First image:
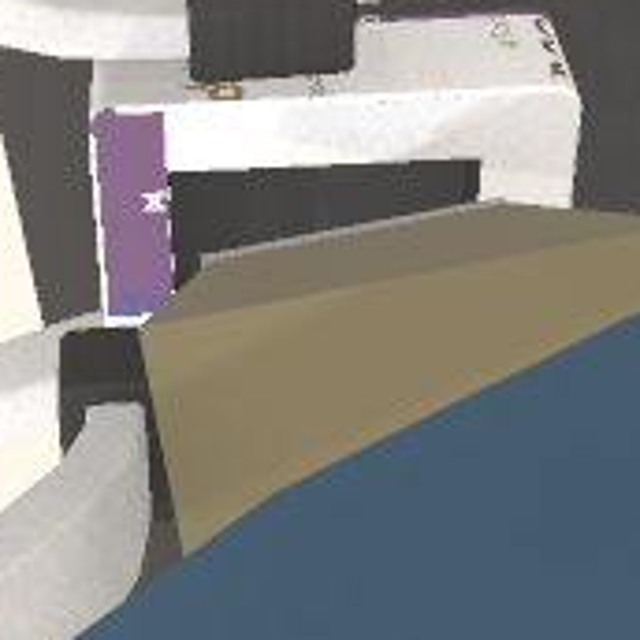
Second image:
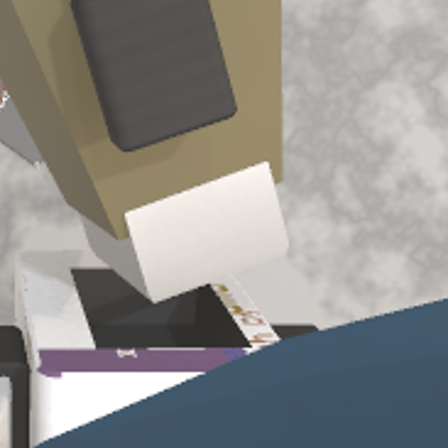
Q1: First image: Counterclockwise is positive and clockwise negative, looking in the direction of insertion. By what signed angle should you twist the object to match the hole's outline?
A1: -7°

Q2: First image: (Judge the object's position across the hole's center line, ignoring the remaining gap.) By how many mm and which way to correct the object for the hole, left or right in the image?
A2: 2.8 mm left

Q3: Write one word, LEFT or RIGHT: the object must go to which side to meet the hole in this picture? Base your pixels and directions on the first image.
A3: LEFT

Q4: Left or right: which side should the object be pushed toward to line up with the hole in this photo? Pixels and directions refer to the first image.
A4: left

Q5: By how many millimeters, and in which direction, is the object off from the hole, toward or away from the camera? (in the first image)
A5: 4.4 mm away from the camera

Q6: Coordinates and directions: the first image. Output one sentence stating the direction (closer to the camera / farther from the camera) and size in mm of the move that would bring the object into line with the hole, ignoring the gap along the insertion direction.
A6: Move it 4.4 mm closer to the camera.

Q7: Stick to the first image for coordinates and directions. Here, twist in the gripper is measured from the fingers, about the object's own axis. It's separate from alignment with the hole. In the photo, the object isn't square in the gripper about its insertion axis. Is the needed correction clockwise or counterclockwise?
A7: Clockwise

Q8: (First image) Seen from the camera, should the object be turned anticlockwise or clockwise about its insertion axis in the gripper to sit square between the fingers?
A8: Clockwise

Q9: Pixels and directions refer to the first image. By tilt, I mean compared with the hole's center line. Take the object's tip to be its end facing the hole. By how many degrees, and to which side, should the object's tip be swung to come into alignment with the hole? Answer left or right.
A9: 6 degrees, right

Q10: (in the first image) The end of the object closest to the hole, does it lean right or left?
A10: It leans left.

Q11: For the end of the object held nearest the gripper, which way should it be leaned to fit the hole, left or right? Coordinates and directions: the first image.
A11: left

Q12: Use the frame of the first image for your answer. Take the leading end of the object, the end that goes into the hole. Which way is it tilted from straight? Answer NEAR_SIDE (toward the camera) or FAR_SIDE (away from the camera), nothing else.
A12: FAR_SIDE

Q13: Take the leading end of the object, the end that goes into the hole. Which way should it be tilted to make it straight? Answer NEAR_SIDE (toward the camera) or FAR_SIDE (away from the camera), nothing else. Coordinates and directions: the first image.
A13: NEAR_SIDE
